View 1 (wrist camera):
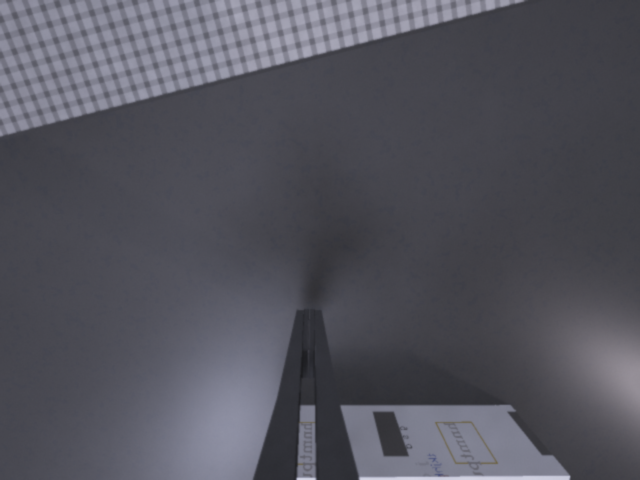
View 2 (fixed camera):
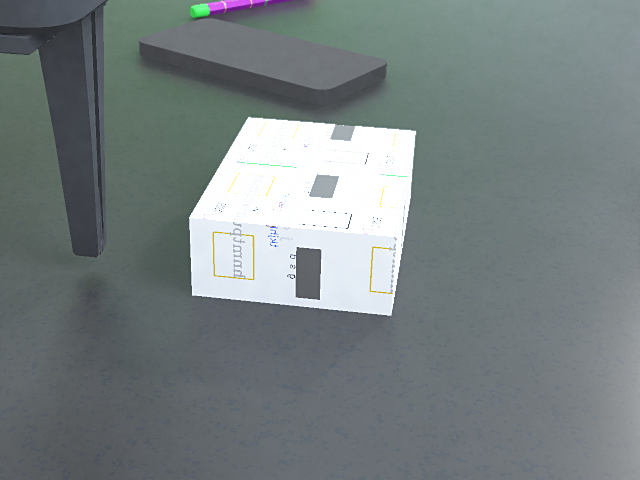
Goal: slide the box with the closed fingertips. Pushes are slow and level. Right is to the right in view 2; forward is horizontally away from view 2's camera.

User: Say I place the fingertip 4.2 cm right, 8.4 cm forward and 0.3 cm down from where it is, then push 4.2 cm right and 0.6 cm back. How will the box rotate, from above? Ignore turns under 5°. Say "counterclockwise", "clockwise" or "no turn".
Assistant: clockwise
